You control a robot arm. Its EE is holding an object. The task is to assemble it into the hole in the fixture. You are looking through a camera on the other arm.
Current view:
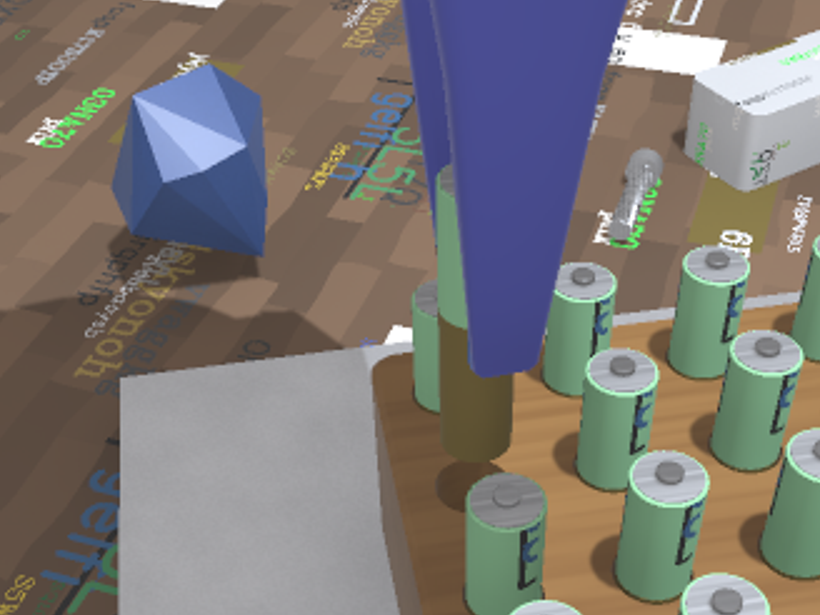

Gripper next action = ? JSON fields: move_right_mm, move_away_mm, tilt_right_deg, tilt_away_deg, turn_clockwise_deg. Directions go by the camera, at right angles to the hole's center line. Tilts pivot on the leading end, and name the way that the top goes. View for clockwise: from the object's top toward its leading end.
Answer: {"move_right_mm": -0.4, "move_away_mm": -0.1, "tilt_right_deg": 0, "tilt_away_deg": 0, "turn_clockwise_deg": 0}
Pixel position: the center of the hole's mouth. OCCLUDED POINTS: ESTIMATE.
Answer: [472, 485]
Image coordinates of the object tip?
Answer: [475, 439]
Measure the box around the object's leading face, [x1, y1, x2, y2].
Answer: [441, 416, 510, 463]
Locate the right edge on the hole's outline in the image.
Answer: [510, 485]
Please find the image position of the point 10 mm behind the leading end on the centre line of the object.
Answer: [476, 388]
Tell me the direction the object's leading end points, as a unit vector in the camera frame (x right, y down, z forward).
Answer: [0.01, 0.70, 0.72]
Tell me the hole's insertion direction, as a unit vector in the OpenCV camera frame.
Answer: [0.02, 0.70, 0.72]
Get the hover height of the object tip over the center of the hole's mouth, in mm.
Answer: 9.6 mm
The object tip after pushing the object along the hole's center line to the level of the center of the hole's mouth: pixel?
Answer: [475, 485]
